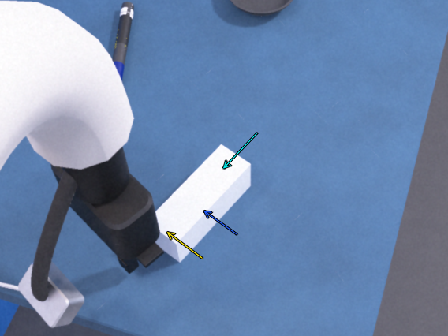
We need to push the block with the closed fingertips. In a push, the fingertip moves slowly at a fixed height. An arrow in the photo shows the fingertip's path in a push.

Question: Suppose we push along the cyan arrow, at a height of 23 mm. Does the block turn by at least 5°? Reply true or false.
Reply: false
